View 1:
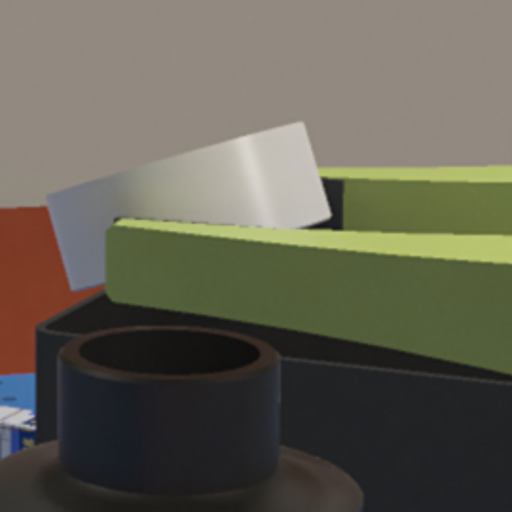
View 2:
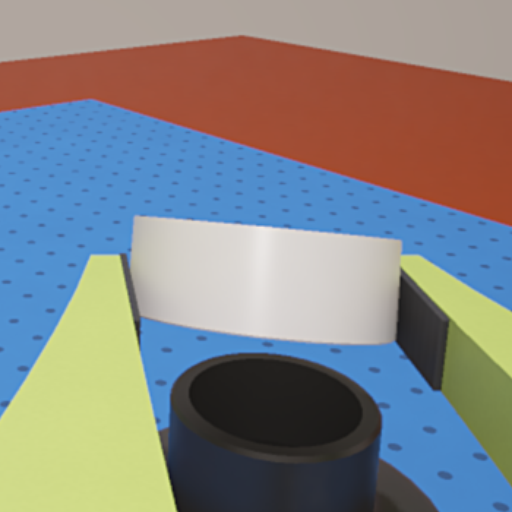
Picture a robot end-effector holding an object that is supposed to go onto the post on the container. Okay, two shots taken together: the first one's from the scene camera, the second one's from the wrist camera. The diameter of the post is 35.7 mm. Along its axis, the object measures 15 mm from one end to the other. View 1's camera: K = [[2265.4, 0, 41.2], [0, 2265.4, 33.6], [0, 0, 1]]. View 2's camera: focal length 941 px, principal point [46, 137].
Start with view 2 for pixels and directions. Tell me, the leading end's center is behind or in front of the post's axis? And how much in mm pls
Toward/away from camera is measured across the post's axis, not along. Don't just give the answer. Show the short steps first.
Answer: View 2: leading end at [256, 323], post at [273, 399]
View 1: leading end at [201, 254], post at [169, 351]
Let g be the gap along the axis, d the offset away from view 2's camera, and s the offset to the right in view 2
s ≈ -3.6 mm
In view 2 it looks 11.3 mm out along the axis: 0.87 g + 0.49 d + 0.01 s = 11.3
In view 1 it looks 4.8 mm across the axis (right is positive): -0.86 d + 0.5 s = 4.8
Solving: g = 17.4 mm, d = -7.7 mm
So: in front, 7.7 mm
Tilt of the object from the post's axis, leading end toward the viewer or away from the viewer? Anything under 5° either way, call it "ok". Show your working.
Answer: If it were straight, the object would be seen about 65° from end-on
It's seen about 85° from end-on
Its upper end leans 85 - 65 = 20° away from the viewer, so its leading end points toward the viewer
So: toward
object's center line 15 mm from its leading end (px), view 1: [174, 162]
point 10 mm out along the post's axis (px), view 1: [170, 290]
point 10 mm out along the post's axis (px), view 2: [277, 346]
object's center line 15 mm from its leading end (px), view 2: [263, 230]
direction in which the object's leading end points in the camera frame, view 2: [-0.09, 0.99, -0.08]
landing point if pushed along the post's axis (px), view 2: [250, 419]
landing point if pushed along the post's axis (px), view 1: [200, 363]
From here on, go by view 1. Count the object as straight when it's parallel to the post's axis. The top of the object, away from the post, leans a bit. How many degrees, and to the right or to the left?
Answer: 17° to the left
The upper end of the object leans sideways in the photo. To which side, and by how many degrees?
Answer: Left, 17°
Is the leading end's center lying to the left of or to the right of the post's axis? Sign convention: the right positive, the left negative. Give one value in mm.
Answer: 4.9
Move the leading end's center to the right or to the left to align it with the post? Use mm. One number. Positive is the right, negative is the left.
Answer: -4.9
